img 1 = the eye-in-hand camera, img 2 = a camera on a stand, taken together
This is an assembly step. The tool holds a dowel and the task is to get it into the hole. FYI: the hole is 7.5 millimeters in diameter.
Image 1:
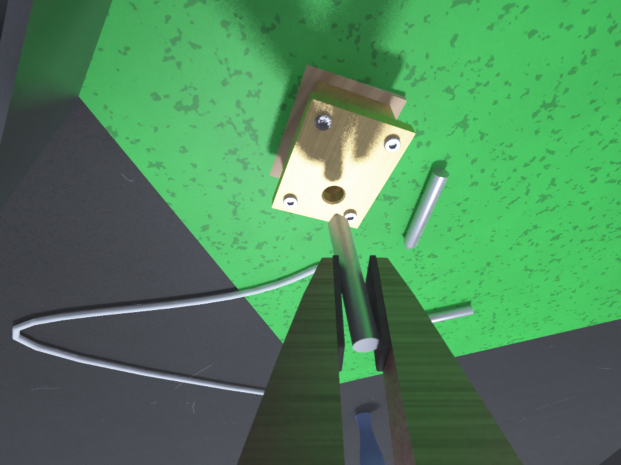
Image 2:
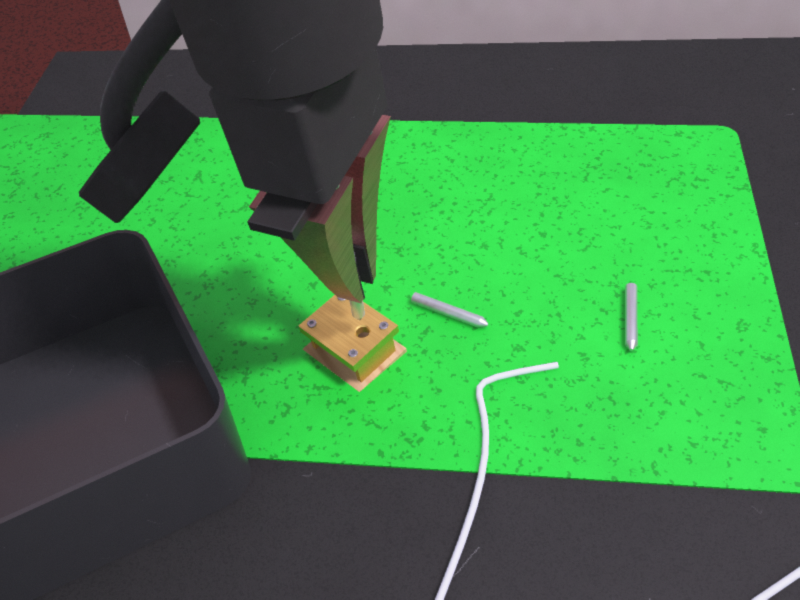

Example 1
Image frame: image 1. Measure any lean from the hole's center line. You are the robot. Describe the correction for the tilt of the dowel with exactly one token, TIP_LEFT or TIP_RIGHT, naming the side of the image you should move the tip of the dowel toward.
TIP_RIGHT
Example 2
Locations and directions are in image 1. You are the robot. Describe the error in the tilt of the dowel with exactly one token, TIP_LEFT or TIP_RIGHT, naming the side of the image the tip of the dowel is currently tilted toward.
TIP_LEFT
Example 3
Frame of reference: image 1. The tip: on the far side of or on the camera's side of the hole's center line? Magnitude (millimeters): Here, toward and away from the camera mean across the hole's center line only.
0 mm
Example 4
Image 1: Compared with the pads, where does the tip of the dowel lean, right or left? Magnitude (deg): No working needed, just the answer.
6 degrees left
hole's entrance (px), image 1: (333, 195)
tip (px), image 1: (336, 215)
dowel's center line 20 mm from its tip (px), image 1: (346, 259)
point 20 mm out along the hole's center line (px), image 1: (338, 234)
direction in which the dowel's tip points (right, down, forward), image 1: [-0.11, -0.70, 0.71]
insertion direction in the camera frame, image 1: [-0.04, -0.70, 0.71]
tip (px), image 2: (359, 319)
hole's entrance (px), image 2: (362, 331)
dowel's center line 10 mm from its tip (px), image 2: (357, 306)
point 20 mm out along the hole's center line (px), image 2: (356, 308)
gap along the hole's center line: 11 mm
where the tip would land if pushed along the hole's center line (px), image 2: (362, 331)
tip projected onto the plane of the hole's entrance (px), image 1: (333, 195)
